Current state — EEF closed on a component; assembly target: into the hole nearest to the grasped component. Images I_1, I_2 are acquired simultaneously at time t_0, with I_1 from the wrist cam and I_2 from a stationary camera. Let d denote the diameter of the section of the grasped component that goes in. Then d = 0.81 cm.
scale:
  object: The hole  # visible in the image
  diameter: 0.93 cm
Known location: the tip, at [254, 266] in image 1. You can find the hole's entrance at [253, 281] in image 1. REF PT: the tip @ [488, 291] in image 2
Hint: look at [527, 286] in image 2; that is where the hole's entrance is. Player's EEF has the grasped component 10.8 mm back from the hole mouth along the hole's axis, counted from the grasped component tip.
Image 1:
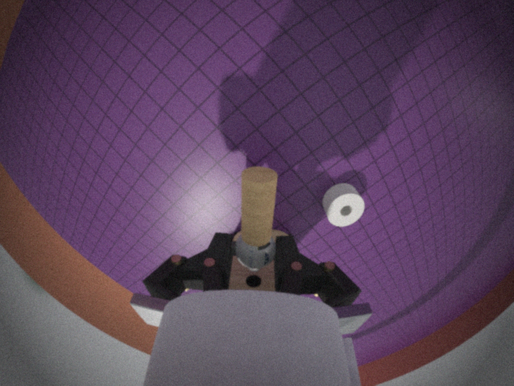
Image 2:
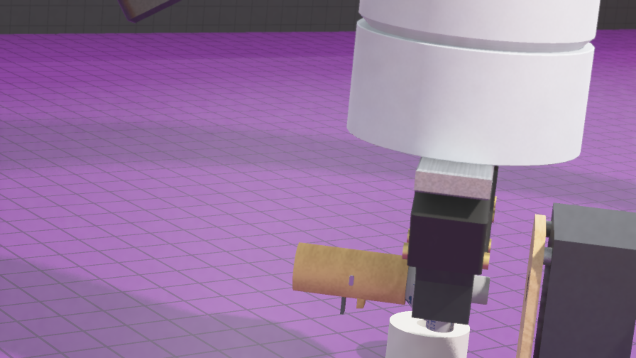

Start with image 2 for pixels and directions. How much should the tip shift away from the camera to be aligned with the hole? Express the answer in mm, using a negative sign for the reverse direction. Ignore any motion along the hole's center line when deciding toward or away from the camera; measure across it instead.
-0.9
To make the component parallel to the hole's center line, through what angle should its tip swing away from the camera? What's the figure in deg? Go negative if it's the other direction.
0
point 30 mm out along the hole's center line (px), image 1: [255, 246]
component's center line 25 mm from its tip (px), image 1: [256, 233]
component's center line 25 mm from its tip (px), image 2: [402, 280]
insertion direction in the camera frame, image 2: [0.99, 0.12, -0.11]
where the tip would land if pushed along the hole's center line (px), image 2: [526, 295]
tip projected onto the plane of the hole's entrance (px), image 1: [253, 277]
